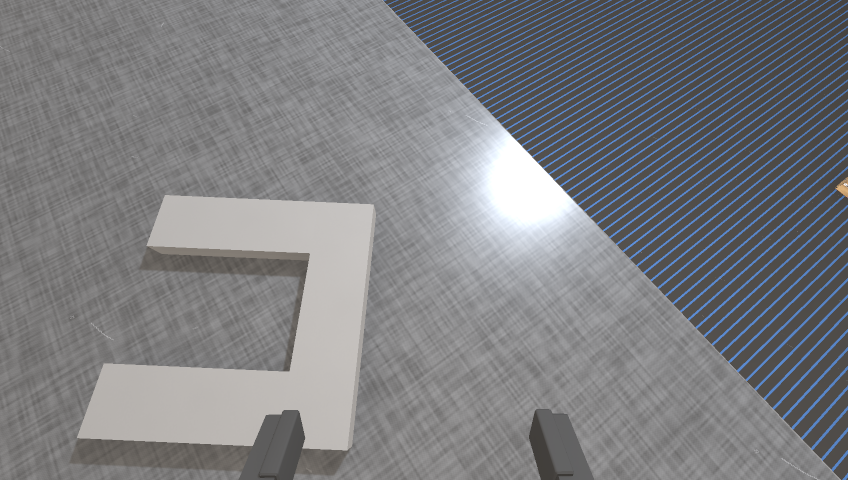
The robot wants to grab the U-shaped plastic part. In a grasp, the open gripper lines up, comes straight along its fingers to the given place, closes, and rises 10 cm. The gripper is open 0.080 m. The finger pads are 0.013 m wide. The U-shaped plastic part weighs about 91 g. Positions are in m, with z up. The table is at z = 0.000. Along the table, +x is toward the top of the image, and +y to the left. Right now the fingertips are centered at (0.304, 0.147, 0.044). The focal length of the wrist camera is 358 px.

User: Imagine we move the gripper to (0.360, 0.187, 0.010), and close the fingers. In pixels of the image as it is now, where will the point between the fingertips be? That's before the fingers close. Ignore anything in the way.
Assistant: (339, 289)

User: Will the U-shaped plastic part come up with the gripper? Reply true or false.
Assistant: true
